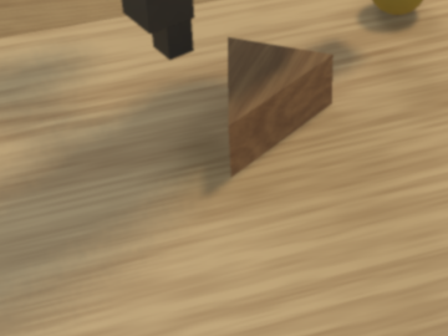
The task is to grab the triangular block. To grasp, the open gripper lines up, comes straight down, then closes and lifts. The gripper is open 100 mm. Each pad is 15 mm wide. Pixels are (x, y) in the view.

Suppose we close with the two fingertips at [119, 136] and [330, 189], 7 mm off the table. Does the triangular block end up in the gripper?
Yes.
